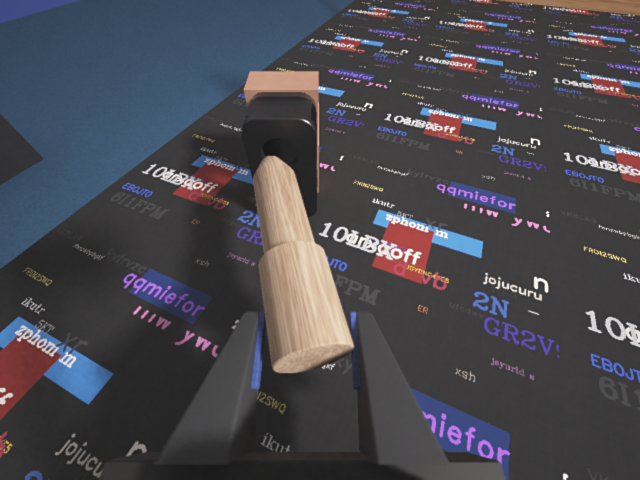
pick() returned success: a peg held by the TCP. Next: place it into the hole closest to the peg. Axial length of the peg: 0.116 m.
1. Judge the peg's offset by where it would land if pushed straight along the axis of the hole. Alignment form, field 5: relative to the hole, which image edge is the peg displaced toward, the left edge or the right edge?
Left edge
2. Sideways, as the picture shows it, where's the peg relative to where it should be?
Too far left
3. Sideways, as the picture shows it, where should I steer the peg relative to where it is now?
Further right
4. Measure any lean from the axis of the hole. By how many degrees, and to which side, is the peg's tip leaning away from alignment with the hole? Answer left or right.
13.4 degrees, left
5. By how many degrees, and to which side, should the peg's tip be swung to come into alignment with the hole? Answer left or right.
13.4 degrees, right
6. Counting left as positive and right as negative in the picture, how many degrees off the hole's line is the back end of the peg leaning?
-13.4°
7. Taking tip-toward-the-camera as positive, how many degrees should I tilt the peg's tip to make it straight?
3.5 degrees
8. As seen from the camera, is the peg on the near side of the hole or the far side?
near
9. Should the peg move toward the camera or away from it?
away
